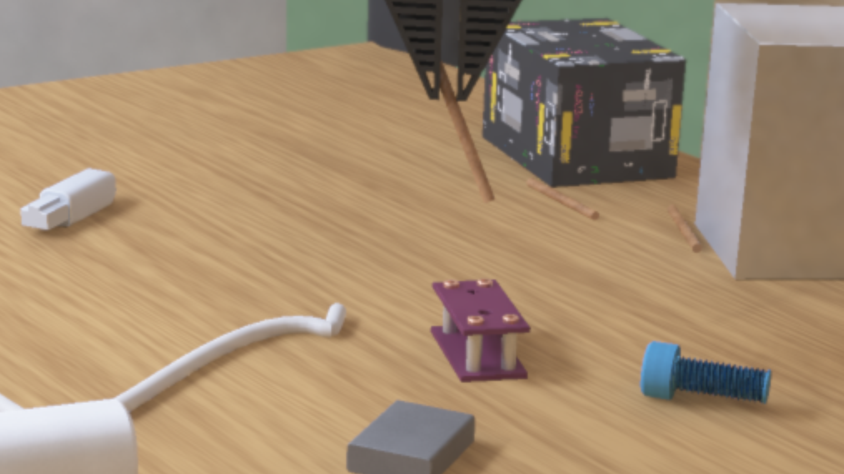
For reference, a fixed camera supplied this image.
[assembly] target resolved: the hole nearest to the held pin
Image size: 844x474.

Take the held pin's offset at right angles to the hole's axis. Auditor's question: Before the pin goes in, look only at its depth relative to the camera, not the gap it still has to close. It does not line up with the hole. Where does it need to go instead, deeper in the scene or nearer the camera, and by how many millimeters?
Nearer the camera, 6.1 mm
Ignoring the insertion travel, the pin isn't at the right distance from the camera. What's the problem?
It's too far from the camera.
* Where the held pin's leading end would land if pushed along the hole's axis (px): [484, 305]
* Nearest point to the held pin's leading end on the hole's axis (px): [490, 207]
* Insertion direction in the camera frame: [-0.07, 0.91, 0.42]
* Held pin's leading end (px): [489, 201]
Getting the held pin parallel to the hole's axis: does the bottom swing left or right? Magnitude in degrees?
24° left
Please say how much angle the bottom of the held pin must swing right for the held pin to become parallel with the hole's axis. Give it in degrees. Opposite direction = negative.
-24
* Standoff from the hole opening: 37.1 mm
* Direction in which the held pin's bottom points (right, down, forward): [0.36, 0.92, 0.18]
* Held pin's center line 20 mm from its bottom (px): [467, 144]
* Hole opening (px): [485, 312]
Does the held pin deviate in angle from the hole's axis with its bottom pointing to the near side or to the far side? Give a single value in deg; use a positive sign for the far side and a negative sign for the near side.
-15
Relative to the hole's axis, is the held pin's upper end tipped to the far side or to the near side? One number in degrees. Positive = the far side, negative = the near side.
15
